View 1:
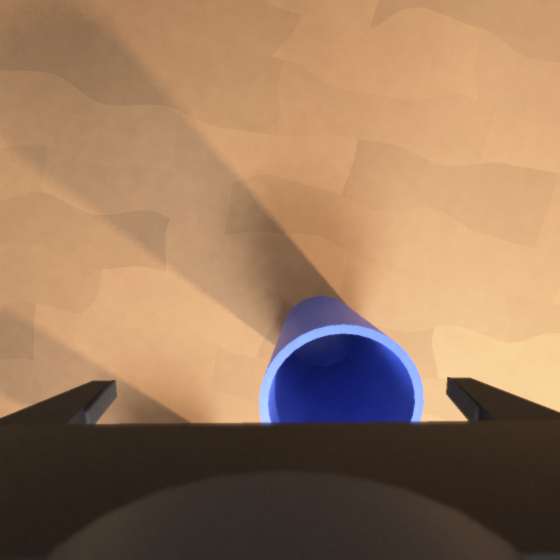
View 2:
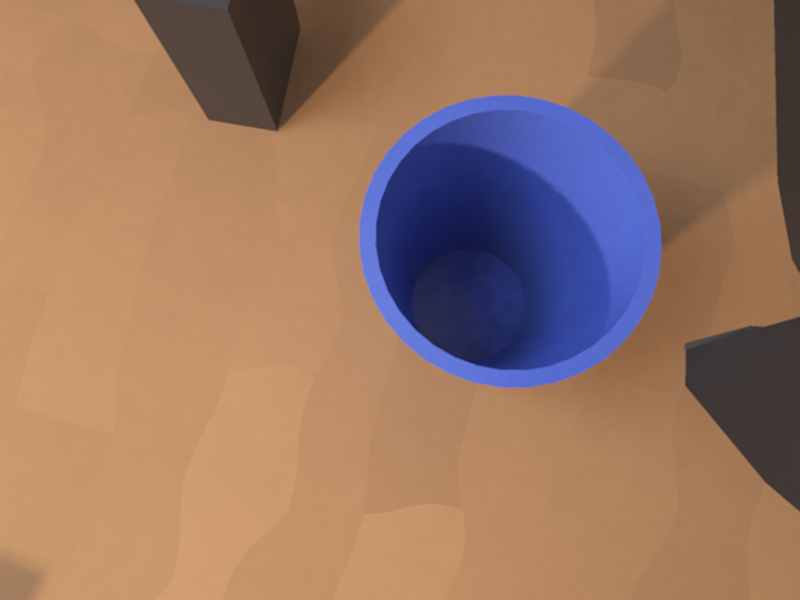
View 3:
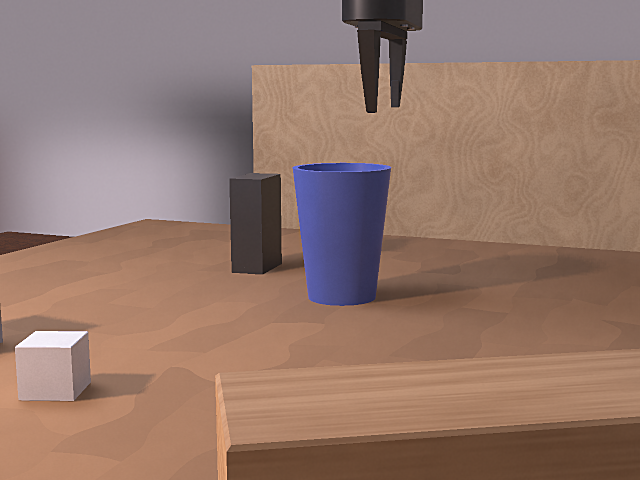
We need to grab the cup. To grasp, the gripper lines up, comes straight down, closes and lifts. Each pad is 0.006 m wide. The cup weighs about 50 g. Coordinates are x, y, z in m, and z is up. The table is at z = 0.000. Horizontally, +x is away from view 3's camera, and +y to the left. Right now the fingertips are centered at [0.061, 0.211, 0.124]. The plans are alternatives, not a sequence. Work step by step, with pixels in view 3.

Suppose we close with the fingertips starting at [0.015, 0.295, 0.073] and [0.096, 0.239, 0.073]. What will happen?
Open fingertips: [254, 194] and [340, 179]
Their height above the table: 0.073 m
Way in: clear.
The fingers overlap it by 0.014 m from their tips.
They only catch its edge, so the first finger pushes it aside.
Answer: A finger catches its edge, and pushes it aside.

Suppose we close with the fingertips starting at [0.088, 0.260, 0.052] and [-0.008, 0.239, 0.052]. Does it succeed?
Open fingertips: [312, 210] and [344, 233]
Their height above the table: 0.052 m
Way in: clear.
The fingers overlap it by 0.035 m from their tips.
Width at the pads: 0.059 m
Once gripped, the pads press on it about 5° from head-on.
Weight: about 50 g
Center of mass: [341, 235], 0.010 m horizontally from the middle of where it's gripped
The pads can hold that.
Answer: Yes.

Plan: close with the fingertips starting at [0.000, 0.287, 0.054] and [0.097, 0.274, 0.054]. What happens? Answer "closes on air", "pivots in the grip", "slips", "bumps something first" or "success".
Open fingertips: [265, 228] and [292, 206]
Their height above the table: 0.054 m
Way in: clear.
Between the pads: nothing. They close 0.006 m to the side of it.
Answer: closes on air

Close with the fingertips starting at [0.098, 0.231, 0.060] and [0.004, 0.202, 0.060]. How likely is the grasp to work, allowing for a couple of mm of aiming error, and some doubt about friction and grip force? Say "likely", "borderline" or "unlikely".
Open fingertips: [352, 197] and [404, 217]
Their height above the table: 0.060 m
Way in: clear.
The fingers overlap it by 0.027 m from their tips.
They meet a corner or a slope.
That's too steep for friction to hold.
Answer: unlikely

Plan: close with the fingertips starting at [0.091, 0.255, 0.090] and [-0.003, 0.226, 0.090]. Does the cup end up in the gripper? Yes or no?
Open fingertips: [318, 156] and [365, 169]
Their height above the table: 0.090 m
Way in: clear.
Between the pads: nothing. They close 0.003 m short of it.
Answer: No

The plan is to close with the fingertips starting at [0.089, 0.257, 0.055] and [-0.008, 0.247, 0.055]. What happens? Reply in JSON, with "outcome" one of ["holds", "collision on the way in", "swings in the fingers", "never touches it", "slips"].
Open fingertips: [316, 206] and [331, 229]
Their height above the table: 0.055 m
Way in: clear.
The fingers overlap it by 0.032 m from their tips.
Width at the pads: 0.058 m
Once gripped, the pads press on it about 20° from head-on.
Weight: about 50 g
Center of mass: [341, 235], 0.013 m horizontally from the middle of where it's gripped
The pads can hold that.
Answer: {"outcome": "holds"}
